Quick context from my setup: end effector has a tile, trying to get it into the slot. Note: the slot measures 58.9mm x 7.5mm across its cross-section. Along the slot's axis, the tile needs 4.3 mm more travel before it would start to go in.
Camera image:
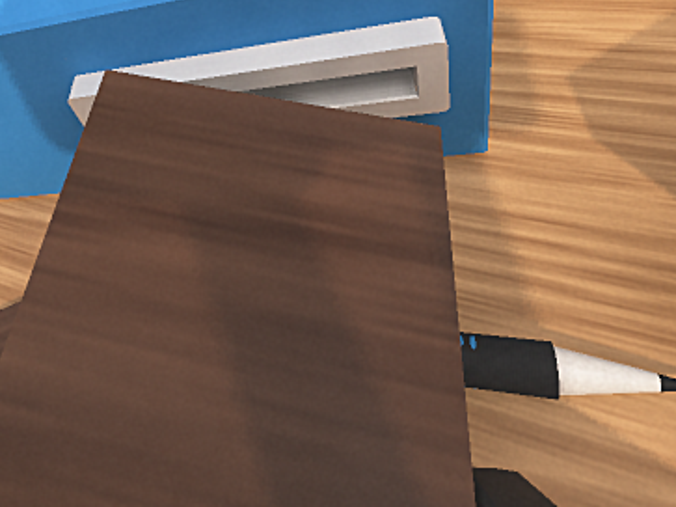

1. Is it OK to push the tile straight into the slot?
Not yet. Swing the tile's tail end 6° to the right, pivoting on its leading end. Turn it 20° anticlockwise, as seen from its tail end. Shift the tile 2.7 mm to the left and 4.3 mm further from the camera. Then slide it straight in.
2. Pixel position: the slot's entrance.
(248, 104)
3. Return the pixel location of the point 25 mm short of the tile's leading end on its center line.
(245, 234)
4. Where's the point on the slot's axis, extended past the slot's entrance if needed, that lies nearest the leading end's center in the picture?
(248, 122)
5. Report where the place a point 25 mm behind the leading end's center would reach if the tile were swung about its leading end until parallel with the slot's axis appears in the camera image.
(264, 234)
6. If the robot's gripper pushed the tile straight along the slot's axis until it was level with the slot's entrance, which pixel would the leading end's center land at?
(263, 89)
